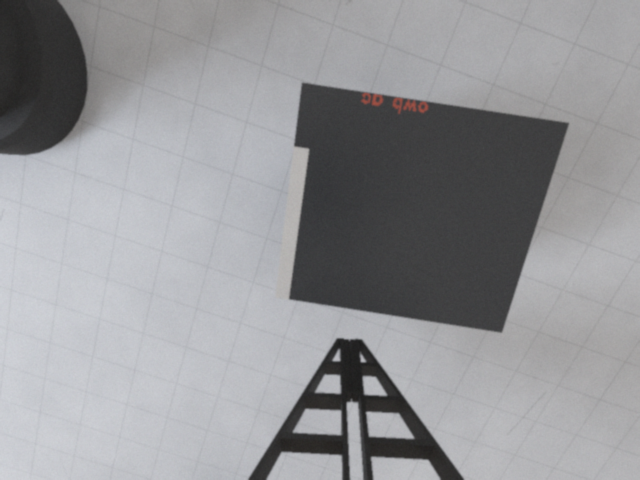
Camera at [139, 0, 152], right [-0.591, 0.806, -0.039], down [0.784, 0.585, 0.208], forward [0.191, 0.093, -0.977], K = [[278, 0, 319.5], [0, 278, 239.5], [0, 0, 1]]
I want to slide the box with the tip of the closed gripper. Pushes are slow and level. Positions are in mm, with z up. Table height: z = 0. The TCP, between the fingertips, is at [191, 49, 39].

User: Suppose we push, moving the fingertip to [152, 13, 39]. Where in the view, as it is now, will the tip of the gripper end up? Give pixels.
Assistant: [338, 226]

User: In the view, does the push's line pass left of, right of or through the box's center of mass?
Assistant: Left of it

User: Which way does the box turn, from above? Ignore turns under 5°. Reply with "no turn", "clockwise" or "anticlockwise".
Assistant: clockwise

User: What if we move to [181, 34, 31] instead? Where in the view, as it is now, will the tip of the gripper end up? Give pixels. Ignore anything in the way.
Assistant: [335, 300]

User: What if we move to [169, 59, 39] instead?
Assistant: [398, 318]

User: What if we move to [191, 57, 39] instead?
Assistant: [363, 353]

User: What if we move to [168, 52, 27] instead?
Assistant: [382, 297]

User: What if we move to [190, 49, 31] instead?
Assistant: [349, 332]
